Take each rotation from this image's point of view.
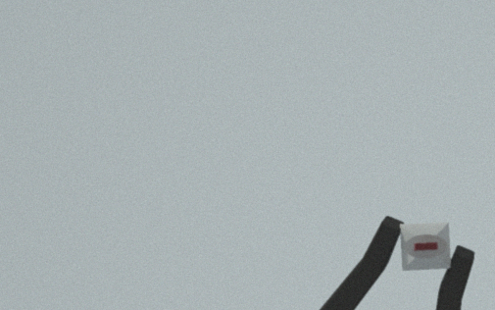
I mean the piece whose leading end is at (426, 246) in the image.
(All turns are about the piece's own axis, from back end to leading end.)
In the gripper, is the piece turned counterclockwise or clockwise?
Counterclockwise

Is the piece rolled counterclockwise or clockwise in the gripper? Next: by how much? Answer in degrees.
25° counterclockwise
